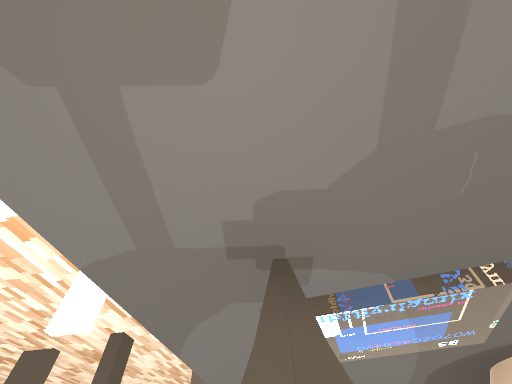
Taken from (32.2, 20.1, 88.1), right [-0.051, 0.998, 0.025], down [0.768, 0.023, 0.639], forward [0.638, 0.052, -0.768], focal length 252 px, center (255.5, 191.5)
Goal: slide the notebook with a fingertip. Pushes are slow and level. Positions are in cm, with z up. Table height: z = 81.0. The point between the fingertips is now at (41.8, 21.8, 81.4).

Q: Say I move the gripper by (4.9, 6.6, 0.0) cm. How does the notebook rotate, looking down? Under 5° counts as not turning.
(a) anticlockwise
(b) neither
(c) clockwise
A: c

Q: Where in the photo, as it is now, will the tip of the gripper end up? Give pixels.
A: (382, 312)

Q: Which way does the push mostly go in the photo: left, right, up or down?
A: right

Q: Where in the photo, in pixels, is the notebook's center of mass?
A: (380, 325)

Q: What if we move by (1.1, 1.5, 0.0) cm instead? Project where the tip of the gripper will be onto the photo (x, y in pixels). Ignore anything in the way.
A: (308, 276)
